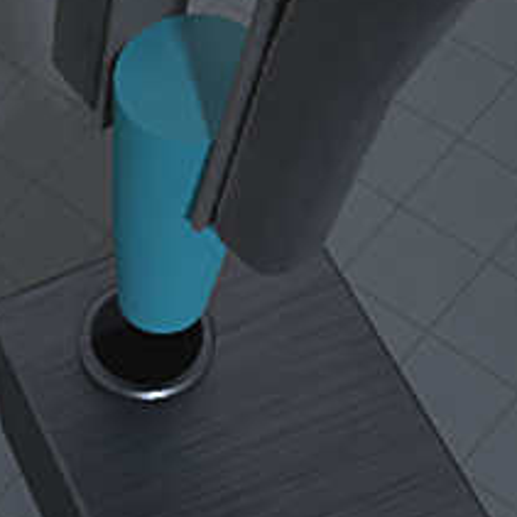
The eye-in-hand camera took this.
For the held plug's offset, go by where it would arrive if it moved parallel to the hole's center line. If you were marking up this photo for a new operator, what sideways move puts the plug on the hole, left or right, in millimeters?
Left, 1 mm
